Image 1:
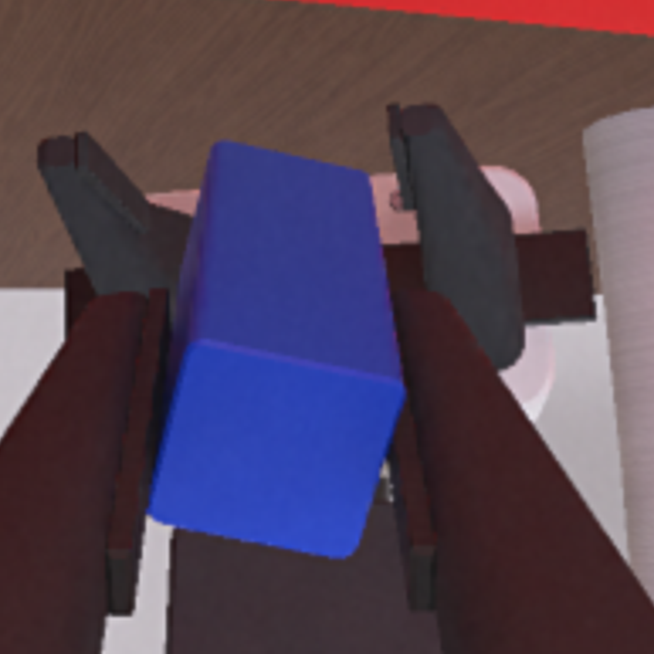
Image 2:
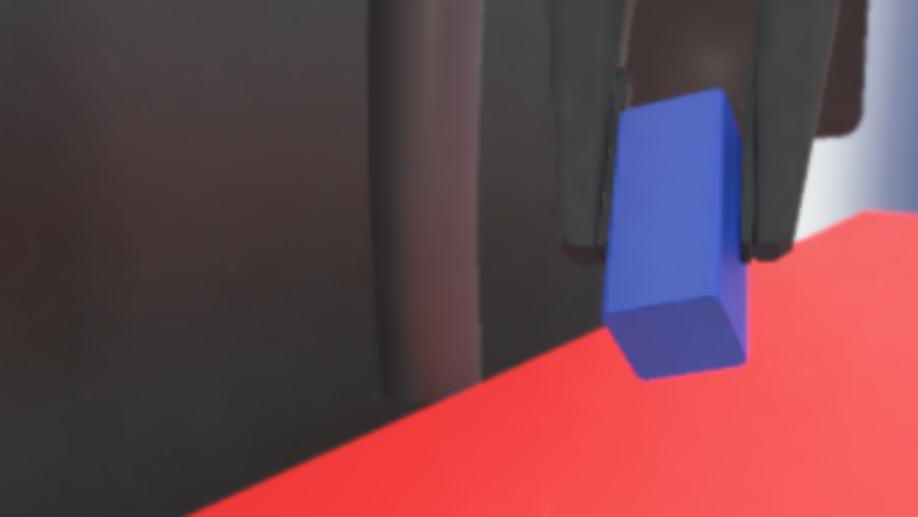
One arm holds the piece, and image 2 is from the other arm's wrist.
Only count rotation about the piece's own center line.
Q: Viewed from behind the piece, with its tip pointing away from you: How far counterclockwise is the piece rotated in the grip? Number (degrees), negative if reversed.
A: -14
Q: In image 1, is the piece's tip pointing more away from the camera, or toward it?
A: Away
